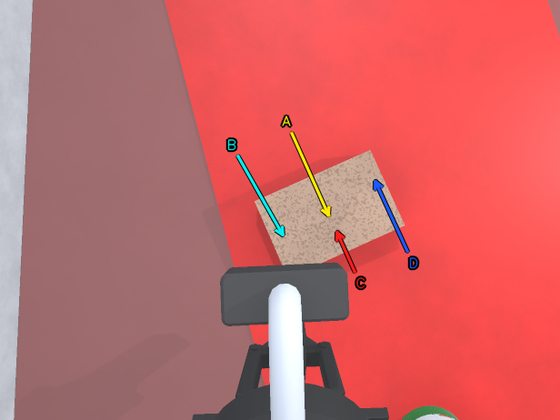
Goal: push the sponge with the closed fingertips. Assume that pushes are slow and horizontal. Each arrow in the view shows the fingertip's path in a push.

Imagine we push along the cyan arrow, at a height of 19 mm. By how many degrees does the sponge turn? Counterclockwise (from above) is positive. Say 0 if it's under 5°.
34
